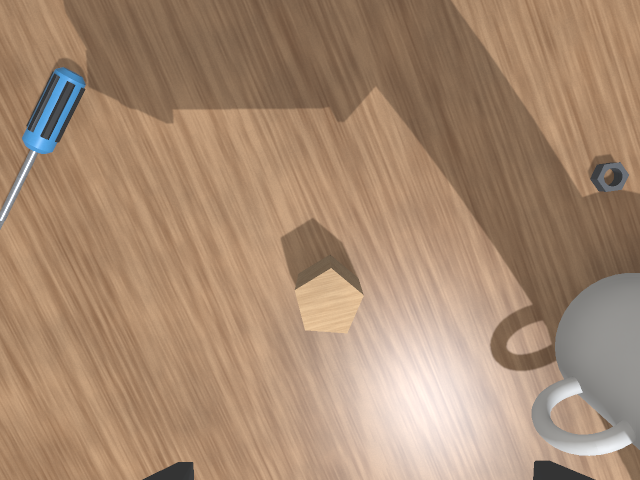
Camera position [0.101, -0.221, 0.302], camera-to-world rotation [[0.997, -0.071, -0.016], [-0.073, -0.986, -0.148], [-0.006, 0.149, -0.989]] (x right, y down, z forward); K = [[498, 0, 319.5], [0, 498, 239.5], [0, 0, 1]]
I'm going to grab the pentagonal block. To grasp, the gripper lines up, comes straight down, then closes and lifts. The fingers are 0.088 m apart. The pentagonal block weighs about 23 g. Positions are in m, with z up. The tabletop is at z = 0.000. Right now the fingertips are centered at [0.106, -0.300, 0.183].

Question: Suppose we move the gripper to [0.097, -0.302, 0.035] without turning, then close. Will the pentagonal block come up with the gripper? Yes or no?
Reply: Yes
